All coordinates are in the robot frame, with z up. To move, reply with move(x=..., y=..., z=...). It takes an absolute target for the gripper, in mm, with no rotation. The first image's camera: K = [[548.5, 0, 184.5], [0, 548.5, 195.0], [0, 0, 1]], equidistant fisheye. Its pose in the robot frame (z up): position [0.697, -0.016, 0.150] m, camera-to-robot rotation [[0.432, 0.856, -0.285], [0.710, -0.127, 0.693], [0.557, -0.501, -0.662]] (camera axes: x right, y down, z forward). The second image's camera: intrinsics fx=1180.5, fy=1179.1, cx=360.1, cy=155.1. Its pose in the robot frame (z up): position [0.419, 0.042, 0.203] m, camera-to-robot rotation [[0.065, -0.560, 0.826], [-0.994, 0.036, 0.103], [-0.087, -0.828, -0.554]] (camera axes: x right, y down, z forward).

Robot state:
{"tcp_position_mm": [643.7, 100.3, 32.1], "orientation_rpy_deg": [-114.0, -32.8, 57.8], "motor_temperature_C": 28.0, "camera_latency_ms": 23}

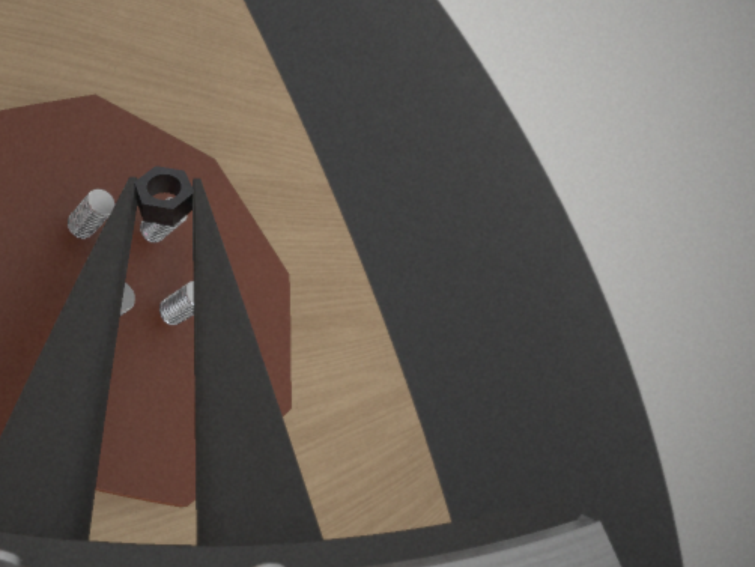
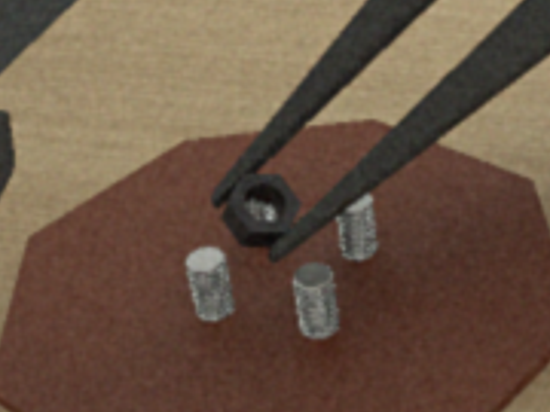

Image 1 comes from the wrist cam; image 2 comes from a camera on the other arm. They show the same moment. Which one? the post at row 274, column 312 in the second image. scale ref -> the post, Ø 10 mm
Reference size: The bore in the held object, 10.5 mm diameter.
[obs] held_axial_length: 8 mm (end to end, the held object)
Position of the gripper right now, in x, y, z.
[643.7, 100.3, 32.1]
